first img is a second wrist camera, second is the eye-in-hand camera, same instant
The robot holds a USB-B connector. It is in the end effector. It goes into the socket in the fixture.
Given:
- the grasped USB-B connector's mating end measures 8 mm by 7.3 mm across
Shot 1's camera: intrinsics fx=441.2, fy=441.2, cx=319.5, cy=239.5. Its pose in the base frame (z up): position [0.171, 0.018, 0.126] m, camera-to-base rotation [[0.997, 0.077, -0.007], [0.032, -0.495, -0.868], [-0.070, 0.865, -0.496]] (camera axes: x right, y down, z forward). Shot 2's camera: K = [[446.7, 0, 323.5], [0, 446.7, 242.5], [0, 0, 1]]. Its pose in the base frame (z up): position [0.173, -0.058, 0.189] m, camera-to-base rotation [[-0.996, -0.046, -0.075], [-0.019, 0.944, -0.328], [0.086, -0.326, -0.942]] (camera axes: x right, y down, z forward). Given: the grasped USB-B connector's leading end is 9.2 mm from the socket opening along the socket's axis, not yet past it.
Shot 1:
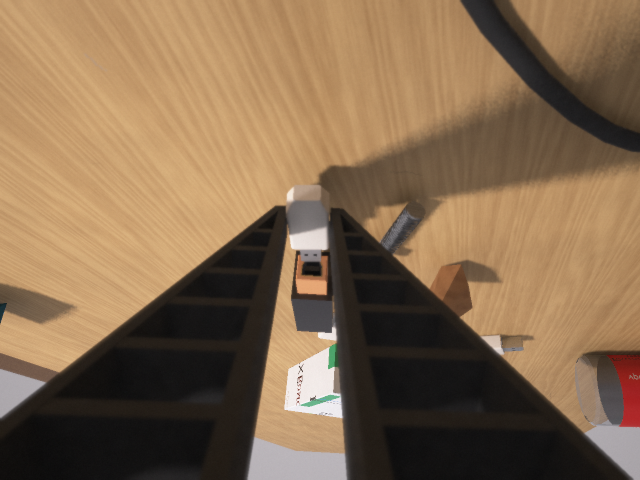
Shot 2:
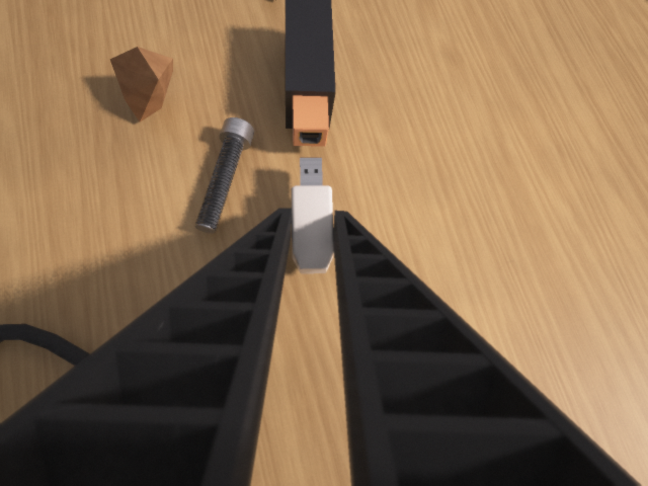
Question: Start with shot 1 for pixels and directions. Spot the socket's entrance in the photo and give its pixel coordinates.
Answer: (312,267)
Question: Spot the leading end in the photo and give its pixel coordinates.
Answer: (311,253)
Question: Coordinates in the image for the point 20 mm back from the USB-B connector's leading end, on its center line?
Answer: (309,228)
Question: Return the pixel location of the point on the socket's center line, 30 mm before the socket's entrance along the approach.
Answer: (309,231)
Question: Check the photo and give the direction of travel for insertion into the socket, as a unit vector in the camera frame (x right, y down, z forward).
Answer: [0.02, 0.50, 0.87]
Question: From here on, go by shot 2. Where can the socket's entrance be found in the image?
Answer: (310,138)
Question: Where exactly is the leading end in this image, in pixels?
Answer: (310,162)
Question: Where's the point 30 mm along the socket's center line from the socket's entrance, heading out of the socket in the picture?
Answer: (312,211)
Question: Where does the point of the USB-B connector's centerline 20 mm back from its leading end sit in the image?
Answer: (311,211)
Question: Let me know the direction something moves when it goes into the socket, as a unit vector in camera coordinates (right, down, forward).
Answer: [-0.03, -0.95, 0.32]
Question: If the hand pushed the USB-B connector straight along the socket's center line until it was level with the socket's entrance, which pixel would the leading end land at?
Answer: (310,140)
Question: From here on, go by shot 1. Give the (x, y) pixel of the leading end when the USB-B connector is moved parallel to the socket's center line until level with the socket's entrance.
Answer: (312,263)
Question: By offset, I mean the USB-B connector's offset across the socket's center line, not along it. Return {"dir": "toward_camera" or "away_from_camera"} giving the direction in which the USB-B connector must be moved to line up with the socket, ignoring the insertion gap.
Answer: {"dir": "toward_camera"}
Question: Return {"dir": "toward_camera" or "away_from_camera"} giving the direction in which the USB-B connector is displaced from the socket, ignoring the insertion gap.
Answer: {"dir": "away_from_camera"}
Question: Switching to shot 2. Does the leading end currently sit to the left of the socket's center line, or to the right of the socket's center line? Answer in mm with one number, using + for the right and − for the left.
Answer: 0
